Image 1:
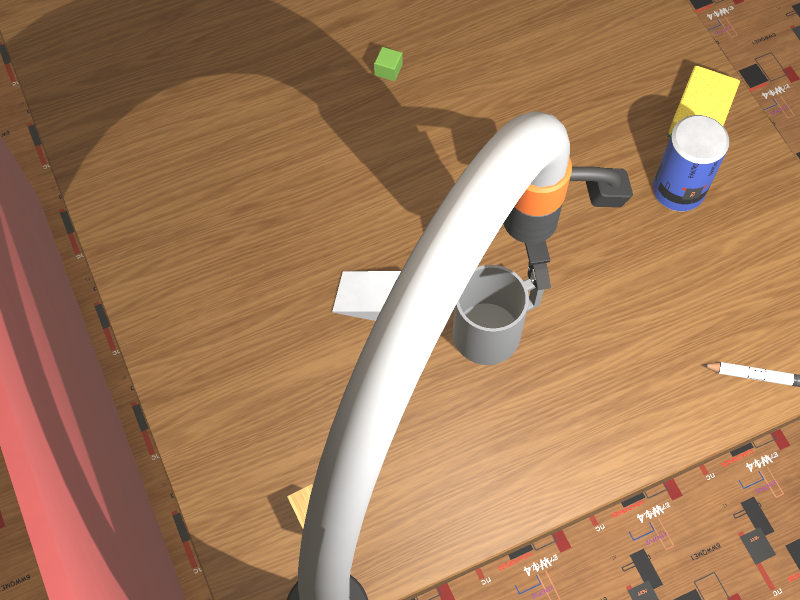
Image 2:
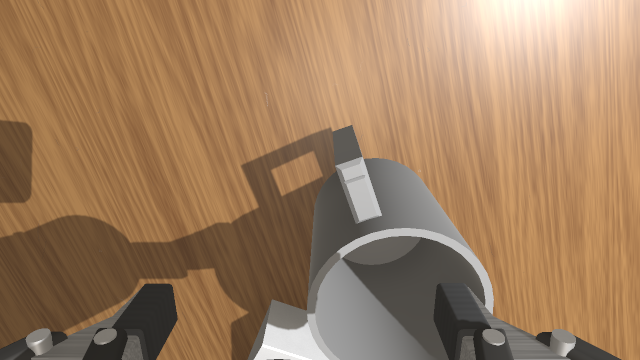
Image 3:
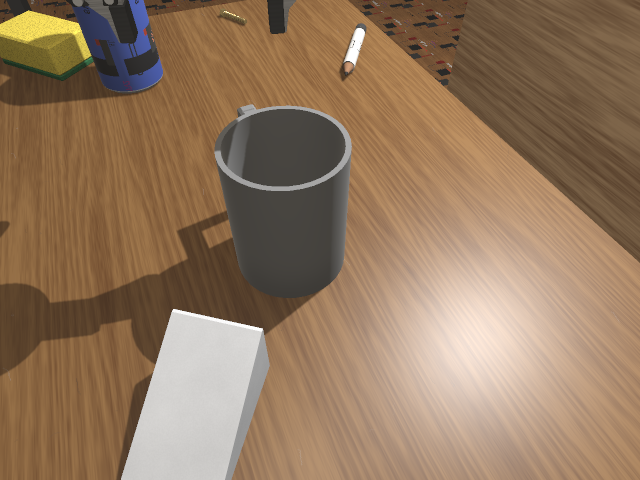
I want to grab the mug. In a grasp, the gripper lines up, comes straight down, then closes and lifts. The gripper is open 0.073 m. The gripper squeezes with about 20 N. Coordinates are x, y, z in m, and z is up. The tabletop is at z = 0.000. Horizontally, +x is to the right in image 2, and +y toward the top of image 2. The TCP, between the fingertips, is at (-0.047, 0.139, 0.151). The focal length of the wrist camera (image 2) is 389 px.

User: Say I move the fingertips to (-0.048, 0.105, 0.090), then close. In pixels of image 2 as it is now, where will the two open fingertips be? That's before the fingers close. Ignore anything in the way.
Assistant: (230, 280) and (389, 280)

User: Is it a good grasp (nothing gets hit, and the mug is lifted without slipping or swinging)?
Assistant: Yes
